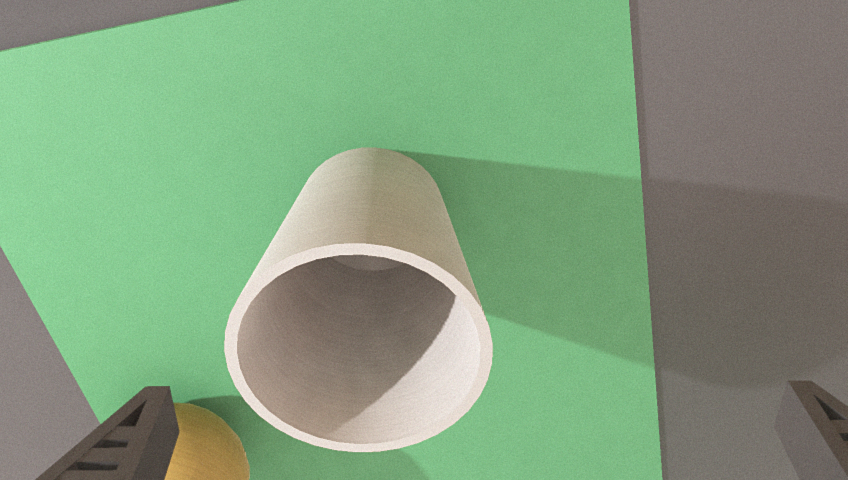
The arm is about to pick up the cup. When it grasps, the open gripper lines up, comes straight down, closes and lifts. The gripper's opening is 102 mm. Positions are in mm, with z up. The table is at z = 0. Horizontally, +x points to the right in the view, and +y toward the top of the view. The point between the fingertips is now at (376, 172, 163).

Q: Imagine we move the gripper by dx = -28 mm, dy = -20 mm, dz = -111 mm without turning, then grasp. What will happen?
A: It slips out as the fingers close.

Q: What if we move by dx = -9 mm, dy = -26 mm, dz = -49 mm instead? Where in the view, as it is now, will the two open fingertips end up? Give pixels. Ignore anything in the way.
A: (207, 347) and (640, 343)

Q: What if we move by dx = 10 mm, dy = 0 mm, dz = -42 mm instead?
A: (270, 269) and (749, 265)

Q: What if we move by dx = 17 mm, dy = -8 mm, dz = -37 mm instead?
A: (303, 313) and (784, 310)

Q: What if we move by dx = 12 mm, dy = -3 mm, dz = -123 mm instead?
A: (318, 127) and (660, 125)
